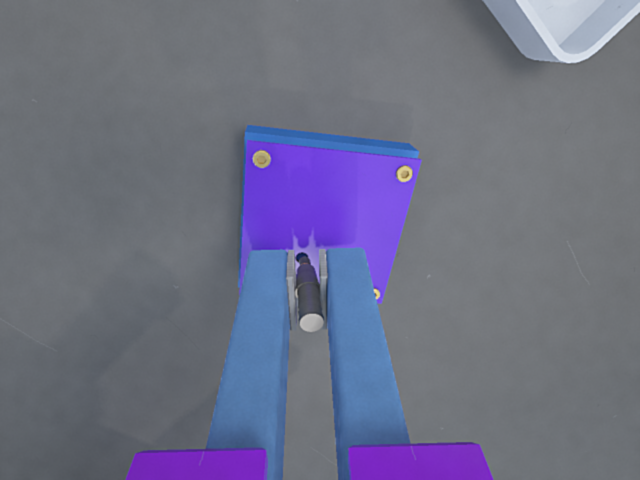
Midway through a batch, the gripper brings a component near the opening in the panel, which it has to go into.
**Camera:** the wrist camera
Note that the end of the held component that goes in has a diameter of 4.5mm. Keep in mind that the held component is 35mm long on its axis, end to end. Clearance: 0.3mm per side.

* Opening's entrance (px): (301, 257)
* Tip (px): (304, 261)
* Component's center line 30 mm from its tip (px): (310, 312)
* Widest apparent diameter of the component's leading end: 11 px
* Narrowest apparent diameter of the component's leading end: 10 px
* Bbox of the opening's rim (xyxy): [295, 252, 308, 263]
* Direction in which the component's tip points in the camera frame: [-0.08, -0.47, 0.88]
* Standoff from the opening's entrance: 5.9 mm
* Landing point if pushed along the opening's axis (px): (303, 253)
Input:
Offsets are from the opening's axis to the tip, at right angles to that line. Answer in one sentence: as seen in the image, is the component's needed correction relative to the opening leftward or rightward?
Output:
Its needed correction is leftward.
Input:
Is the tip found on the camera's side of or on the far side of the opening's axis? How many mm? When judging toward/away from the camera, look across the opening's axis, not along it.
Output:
Camera's side, 2.1 mm
